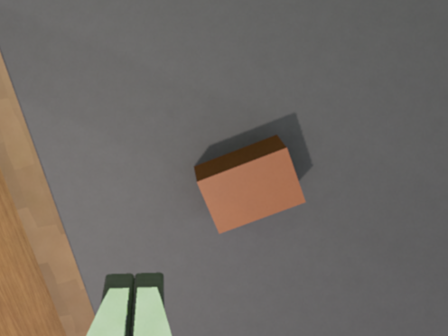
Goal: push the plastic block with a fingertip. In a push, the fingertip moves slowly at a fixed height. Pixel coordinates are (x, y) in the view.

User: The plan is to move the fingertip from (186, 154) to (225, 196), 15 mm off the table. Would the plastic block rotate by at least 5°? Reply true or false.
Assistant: true
